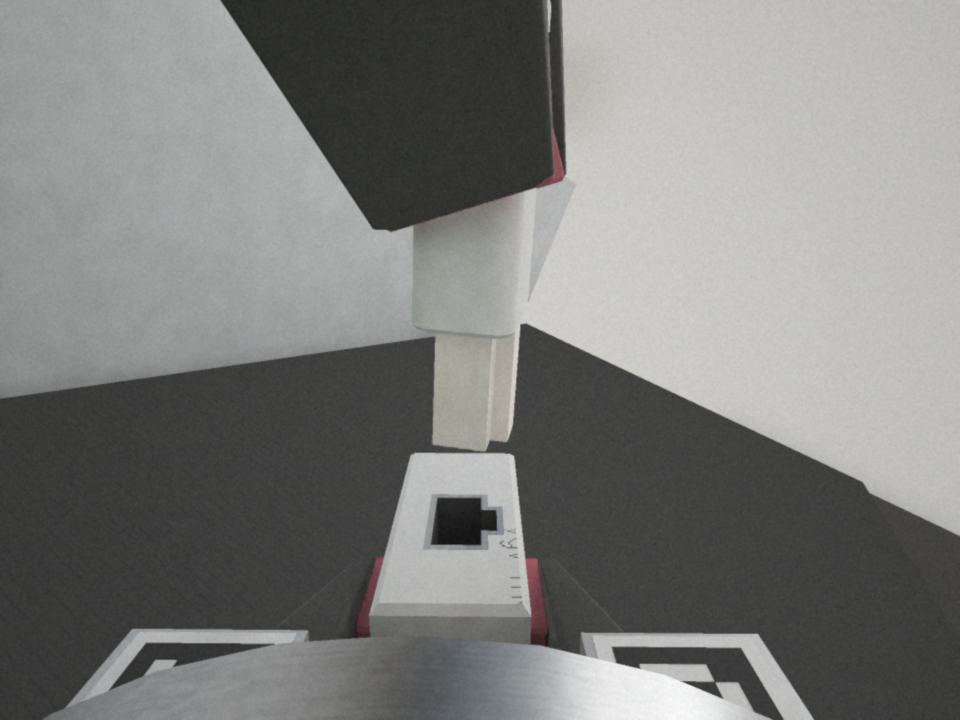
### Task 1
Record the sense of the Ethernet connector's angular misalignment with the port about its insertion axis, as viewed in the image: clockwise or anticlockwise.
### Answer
clockwise
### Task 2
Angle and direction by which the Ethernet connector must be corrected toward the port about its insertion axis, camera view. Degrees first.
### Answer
10.4° counterclockwise
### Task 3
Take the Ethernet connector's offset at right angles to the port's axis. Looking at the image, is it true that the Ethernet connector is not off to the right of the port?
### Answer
No
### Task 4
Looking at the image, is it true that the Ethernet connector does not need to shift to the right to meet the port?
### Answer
Yes
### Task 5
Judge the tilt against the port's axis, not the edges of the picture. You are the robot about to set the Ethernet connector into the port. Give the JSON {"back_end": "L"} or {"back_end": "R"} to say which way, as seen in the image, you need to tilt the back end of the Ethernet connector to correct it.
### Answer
{"back_end": "L"}
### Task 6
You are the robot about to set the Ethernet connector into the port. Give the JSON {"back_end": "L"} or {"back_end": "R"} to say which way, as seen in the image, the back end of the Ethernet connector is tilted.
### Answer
{"back_end": "R"}
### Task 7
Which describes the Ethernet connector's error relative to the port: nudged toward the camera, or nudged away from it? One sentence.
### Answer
It's nudged toward the camera.
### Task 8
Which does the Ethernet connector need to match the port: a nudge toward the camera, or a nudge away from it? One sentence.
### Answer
It needs a nudge away from the camera.
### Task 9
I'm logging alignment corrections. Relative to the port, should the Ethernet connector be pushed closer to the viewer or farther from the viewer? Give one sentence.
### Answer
It should be pushed farther from the viewer.
